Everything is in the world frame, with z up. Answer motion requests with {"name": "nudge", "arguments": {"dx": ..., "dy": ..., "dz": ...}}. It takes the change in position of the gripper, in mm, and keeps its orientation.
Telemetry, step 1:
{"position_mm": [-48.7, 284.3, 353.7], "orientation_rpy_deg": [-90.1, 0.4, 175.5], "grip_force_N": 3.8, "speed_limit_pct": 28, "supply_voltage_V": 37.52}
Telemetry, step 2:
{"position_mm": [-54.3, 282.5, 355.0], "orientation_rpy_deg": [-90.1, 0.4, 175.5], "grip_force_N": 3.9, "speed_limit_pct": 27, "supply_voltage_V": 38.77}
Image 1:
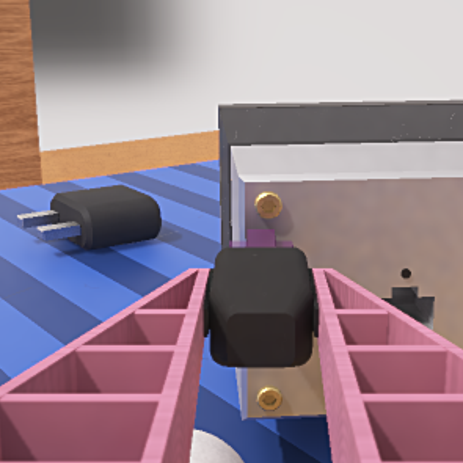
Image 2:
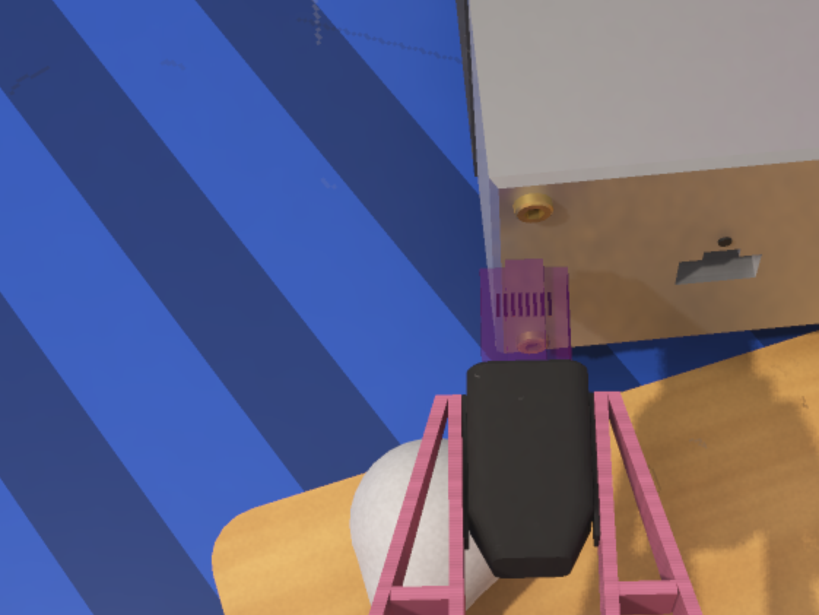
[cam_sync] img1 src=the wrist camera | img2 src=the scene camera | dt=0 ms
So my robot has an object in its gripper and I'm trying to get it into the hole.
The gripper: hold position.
{"name": "nudge", "arguments": {"dx": 0.0, "dy": 0.0, "dz": 0.0}}
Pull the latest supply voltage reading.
38.77 V
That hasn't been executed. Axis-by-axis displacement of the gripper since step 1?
[-5.6, -1.8, 1.3]
